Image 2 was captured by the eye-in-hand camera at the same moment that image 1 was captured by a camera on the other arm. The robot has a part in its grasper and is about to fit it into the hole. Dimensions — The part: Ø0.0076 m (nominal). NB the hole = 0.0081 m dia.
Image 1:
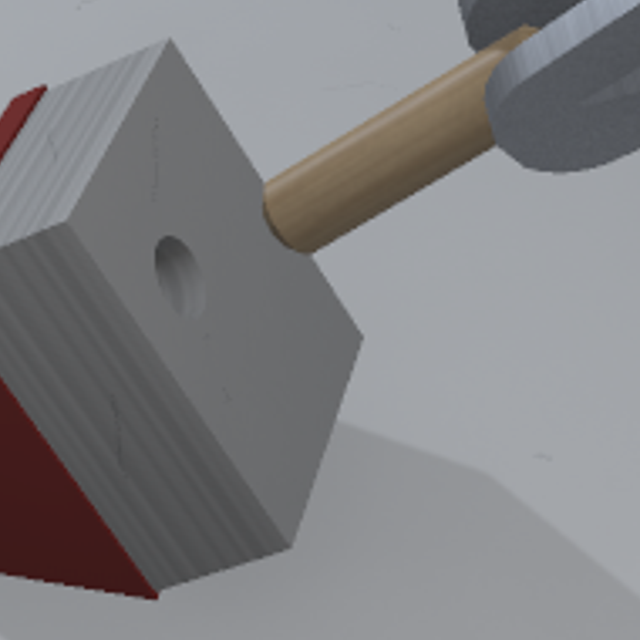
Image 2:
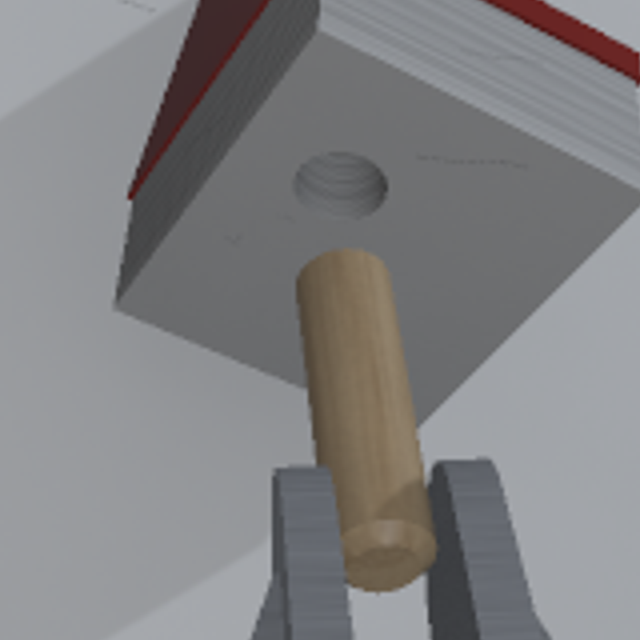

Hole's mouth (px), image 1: x=180, y=277
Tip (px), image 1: x=280, y=223
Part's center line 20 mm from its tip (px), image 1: x=461, y=114
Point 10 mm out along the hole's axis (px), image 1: x=271, y=242
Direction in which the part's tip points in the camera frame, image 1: [-0.79, 0.49, 0.37]
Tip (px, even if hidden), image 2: x=341, y=274
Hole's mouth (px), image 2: x=340, y=187
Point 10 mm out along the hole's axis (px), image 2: x=335, y=270
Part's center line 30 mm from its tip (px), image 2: x=384, y=569
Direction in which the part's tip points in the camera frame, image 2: [-0.01, -0.67, 0.74]
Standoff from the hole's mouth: 12 mm
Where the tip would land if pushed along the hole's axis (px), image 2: x=347, y=173
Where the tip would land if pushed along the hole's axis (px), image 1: x=170, y=265
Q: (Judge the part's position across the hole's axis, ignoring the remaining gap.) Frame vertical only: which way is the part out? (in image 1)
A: Toward the top
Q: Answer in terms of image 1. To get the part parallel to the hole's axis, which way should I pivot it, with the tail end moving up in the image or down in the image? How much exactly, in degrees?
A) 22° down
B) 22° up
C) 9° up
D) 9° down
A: D
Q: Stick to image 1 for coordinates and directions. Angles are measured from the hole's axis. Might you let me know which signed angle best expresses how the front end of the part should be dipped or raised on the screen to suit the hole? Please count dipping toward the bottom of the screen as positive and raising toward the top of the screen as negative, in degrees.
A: -9°
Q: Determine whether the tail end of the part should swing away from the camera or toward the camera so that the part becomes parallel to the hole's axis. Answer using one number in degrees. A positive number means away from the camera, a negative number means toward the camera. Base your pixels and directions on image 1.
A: -2
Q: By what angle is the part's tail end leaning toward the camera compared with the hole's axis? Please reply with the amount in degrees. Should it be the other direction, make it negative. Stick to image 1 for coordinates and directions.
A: -2
